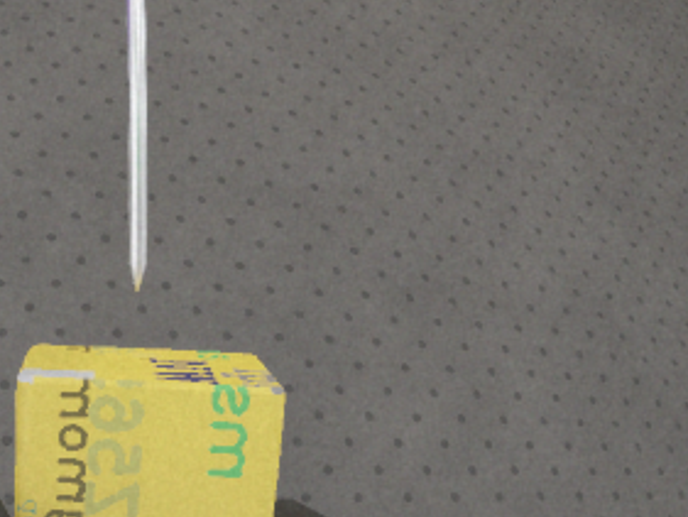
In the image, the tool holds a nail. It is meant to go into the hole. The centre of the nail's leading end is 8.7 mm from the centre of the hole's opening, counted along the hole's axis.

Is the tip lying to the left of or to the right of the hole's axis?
left

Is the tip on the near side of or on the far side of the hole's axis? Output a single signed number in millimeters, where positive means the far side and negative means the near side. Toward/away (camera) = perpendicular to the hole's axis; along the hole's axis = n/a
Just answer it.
7.9

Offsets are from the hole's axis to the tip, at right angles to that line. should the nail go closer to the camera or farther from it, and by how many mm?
closer to the camera, 7.9 mm

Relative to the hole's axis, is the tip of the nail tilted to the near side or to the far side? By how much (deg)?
near side, 3.3°

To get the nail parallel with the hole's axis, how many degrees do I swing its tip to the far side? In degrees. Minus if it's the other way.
3.3

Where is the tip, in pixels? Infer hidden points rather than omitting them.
(137, 291)

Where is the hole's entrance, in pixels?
(145, 355)

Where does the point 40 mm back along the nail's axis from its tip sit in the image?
(136, 38)

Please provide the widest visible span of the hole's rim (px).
27 px

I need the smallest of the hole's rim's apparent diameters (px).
5 px

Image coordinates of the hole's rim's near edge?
(145, 358)

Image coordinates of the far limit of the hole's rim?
(145, 353)

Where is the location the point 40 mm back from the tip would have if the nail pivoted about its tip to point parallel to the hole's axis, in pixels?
(136, 36)

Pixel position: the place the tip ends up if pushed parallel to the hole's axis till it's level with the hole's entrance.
(135, 346)
